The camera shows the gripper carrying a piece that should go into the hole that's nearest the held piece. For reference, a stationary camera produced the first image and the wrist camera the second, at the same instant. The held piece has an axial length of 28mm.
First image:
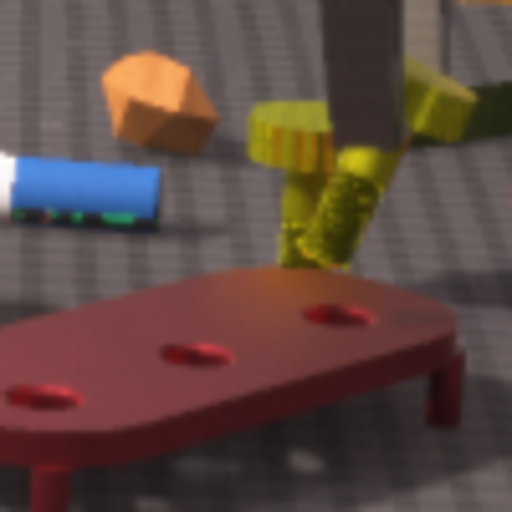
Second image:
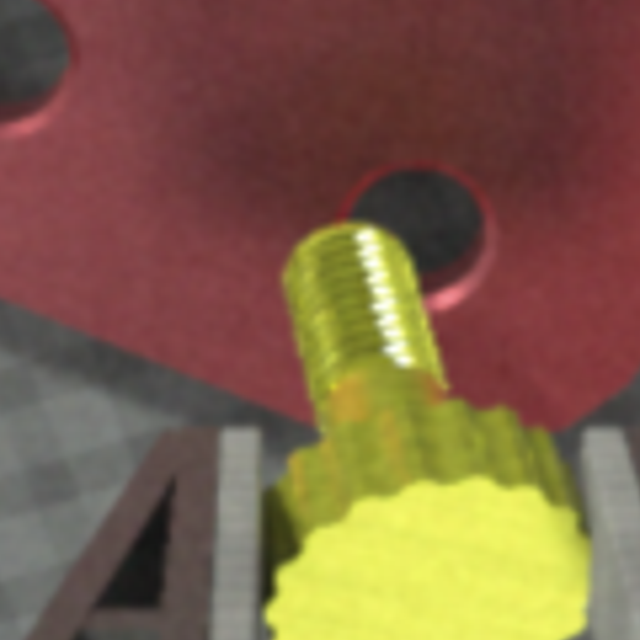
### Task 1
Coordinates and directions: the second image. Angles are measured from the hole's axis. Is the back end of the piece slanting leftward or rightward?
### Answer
It slants rightward.
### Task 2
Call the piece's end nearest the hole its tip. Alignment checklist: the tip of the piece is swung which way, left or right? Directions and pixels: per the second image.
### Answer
left
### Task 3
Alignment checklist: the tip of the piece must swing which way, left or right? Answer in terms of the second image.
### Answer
right
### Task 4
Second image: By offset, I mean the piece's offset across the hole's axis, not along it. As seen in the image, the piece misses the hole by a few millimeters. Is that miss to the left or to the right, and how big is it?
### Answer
To the left, 5 mm
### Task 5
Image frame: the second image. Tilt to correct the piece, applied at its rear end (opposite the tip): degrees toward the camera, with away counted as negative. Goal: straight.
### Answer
20.0°
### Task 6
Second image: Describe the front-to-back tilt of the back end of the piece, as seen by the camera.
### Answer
Leaning away from the camera
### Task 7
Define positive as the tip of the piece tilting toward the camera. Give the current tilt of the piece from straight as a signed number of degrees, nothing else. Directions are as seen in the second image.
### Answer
20.0
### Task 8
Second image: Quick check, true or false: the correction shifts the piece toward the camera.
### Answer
False
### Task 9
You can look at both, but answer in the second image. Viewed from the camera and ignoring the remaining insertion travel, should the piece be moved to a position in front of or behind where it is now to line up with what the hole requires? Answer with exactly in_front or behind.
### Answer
behind
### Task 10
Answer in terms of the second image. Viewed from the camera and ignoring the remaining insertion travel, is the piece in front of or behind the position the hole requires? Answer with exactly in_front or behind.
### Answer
in_front
